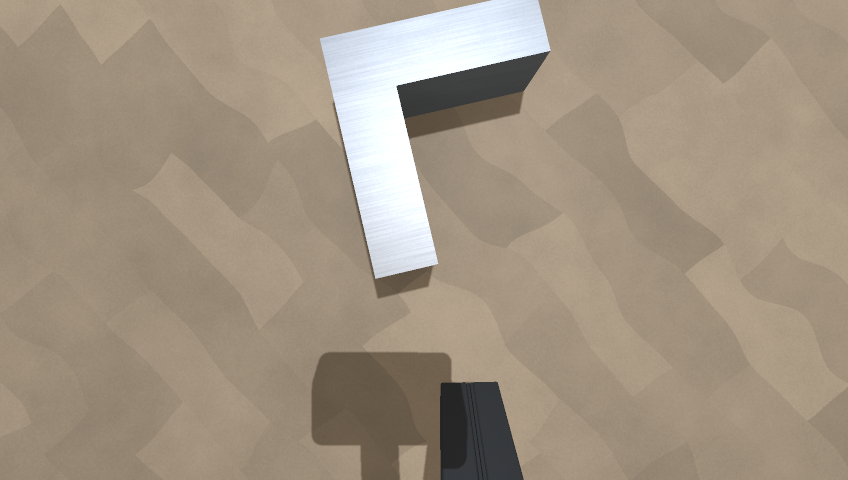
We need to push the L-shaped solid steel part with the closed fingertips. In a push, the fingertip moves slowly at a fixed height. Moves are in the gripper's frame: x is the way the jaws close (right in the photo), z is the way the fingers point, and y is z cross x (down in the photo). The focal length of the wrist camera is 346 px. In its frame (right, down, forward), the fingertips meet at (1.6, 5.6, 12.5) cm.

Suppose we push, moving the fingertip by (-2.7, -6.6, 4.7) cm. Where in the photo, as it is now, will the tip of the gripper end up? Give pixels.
(391, 172)

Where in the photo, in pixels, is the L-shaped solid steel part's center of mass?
(414, 122)

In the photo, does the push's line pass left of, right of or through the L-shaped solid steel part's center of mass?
Left of it

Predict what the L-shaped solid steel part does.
It slides, and turns clockwise by about 15° (seen from above).

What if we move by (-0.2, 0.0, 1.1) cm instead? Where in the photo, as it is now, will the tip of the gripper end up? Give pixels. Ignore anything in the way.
(459, 368)
